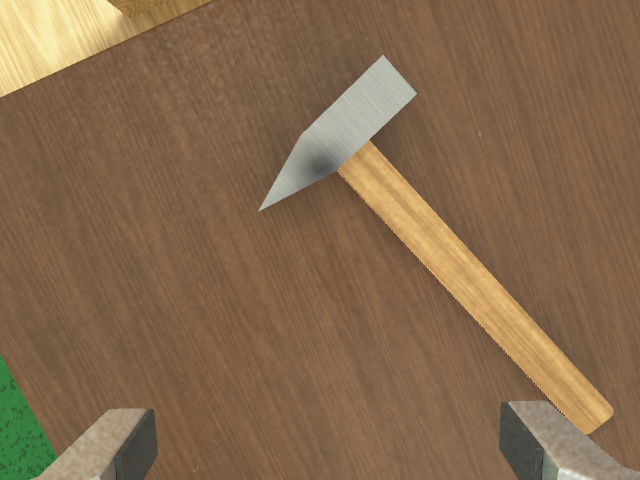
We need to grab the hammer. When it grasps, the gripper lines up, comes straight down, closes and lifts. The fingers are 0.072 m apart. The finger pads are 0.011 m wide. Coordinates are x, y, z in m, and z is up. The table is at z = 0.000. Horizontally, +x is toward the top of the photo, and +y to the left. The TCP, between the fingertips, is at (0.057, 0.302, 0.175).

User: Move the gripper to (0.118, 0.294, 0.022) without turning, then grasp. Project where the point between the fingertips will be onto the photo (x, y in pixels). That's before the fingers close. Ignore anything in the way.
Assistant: (340, 153)

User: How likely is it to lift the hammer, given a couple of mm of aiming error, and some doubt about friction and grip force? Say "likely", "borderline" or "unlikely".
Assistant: likely
